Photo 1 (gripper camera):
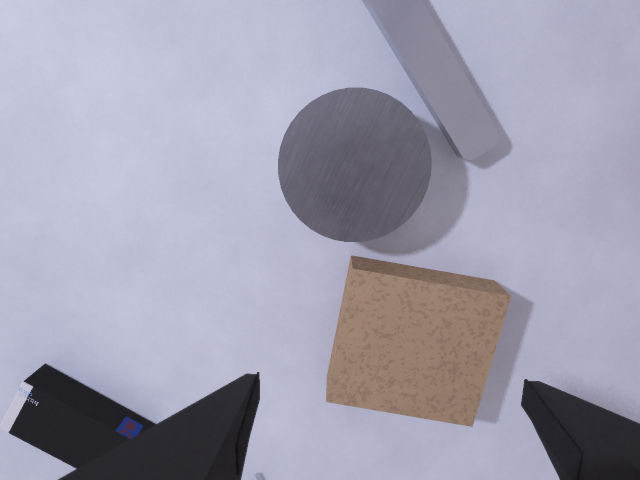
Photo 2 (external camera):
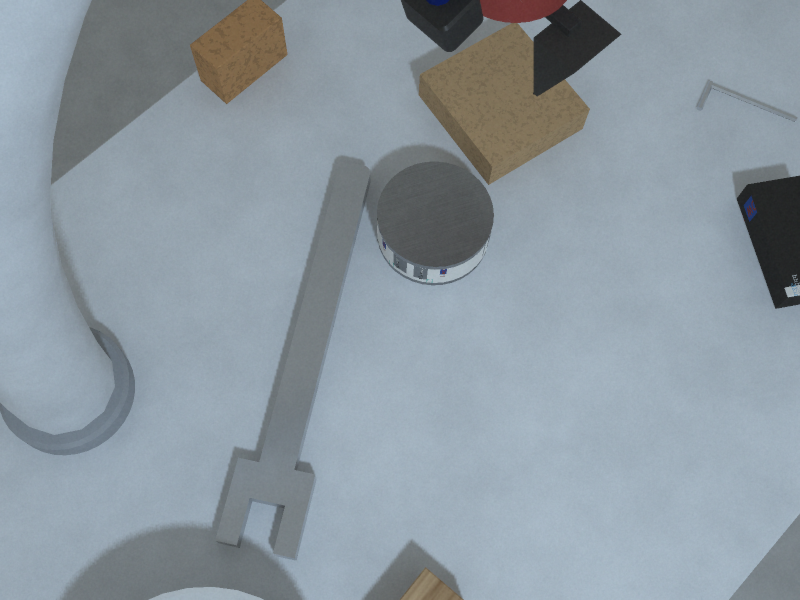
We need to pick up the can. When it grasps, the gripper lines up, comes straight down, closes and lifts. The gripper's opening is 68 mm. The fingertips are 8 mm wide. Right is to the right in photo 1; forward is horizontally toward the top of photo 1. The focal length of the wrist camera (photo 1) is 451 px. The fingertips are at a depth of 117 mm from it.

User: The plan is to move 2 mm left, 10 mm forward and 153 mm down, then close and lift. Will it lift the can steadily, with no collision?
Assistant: No

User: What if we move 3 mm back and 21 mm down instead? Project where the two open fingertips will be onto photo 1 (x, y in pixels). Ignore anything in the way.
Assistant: [271, 355] and [493, 360]

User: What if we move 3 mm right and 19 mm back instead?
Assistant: [272, 448] and [525, 456]

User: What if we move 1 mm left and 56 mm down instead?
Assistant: [281, 302] and [460, 306]

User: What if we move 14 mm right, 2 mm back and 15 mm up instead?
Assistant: [311, 428] and [610, 436]

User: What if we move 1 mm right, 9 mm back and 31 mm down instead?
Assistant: [279, 357] and [484, 362]

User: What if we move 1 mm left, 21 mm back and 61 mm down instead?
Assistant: [283, 348] and [452, 352]

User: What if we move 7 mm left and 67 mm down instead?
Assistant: [269, 293] and [437, 296]
